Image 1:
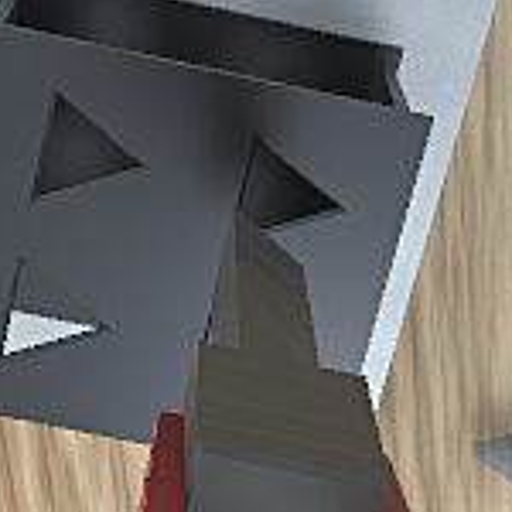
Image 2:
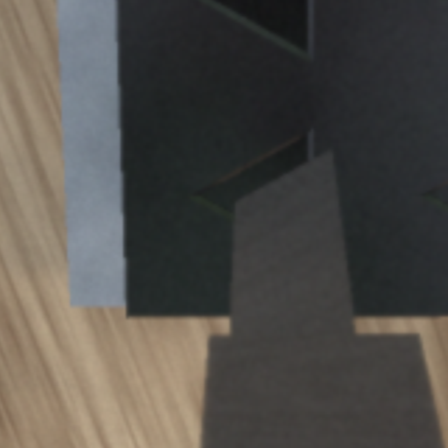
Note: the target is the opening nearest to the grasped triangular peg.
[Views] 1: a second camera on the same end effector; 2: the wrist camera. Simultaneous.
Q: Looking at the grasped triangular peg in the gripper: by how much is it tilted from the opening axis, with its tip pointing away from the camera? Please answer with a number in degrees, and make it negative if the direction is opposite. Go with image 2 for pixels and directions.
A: -3.8
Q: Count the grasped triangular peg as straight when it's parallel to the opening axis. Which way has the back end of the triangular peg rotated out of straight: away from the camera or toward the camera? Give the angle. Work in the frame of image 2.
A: Away from the camera, 3.8°
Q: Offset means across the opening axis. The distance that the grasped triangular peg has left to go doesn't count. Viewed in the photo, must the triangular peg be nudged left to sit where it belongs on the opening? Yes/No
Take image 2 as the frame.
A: Yes
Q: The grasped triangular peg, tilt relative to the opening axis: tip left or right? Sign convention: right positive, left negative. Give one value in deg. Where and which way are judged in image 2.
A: -1.1
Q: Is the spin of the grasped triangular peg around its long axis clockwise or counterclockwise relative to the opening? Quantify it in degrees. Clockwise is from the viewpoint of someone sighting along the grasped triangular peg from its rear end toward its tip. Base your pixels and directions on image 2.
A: 0.0°
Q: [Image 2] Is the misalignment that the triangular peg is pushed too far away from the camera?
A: No
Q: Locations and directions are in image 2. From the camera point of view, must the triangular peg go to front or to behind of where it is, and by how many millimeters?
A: To behind, 5.3 mm
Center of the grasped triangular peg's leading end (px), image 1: (249, 255)
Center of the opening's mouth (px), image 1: (276, 196)
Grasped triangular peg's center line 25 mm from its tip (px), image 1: (253, 310)
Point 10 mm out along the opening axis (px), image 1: (279, 217)
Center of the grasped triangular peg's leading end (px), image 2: (299, 201)
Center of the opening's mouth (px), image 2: (271, 196)
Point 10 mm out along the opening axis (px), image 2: (270, 215)
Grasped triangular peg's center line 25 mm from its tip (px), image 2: (303, 267)
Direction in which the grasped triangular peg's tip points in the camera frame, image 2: [-0.03, -0.31, 0.95]
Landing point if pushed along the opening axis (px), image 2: (298, 167)
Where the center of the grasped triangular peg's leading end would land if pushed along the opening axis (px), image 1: (247, 215)
